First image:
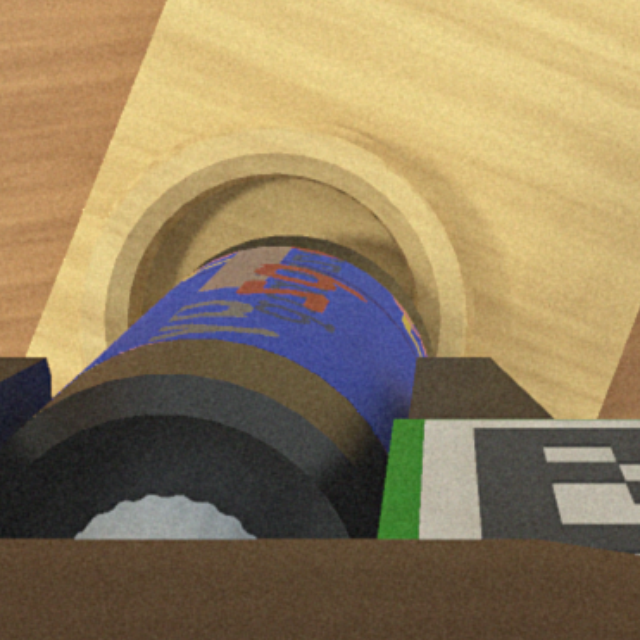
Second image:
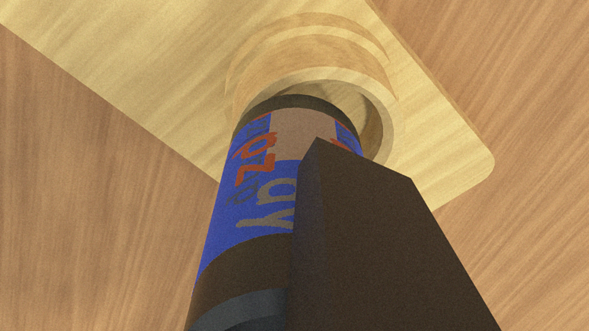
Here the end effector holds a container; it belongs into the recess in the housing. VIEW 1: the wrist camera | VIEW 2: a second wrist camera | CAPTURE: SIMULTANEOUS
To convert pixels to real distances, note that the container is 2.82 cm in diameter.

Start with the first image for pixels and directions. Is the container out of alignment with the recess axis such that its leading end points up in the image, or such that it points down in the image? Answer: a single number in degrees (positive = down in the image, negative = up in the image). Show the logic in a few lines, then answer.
Leading end at (294, 373)
30 mm back along its center line: (245, 463)
If it were straight, that would be at (283, 407)
The difference has a component of 56.2 px down in the image
At about 12.59 px/mm, that's 56.2 / 12.59 = 4.5 mm
Its tail end leans asin(4.5 / 30) = 9° that way, so its leading end points up in the image
Answer: -9
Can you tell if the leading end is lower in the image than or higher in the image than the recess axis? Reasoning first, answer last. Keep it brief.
Leading end at (294, 373), recess at (273, 320)
Gap along the axis ≈ 2.3 mm
Pushed straight in, it lands at (294, 371)
Its miss has a component of 51.5 px down in the image
Scale that way ≈ 10.05 px/mm
Offset = 51.5 / 10.05 = 5.1 mm
Answer: lower
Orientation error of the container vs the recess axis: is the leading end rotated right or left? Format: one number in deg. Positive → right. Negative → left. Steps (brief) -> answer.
Leading end at (294, 373)
30 mm back along its center line: (245, 463)
If it were straight, that would be at (283, 407)
The difference has a component of 38.5 px left
At about 12.65 px/mm, that's 38.5 / 12.65 = 3.0 mm
Its tail end leans asin(3.0 / 30) = 6° that way, so its leading end points right
Answer: 6
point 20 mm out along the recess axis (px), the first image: (264, 333)
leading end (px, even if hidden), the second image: (295, 150)
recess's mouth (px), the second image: (319, 145)
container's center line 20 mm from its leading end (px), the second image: (294, 202)
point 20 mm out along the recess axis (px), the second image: (331, 207)
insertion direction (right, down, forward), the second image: [-0.08, -0.63, 0.78]
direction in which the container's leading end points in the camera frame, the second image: [0.01, -0.50, 0.87]
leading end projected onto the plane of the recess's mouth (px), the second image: (294, 144)
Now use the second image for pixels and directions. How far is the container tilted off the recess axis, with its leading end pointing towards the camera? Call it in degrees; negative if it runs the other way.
-10
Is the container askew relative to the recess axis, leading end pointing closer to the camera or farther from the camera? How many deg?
farther, 10°
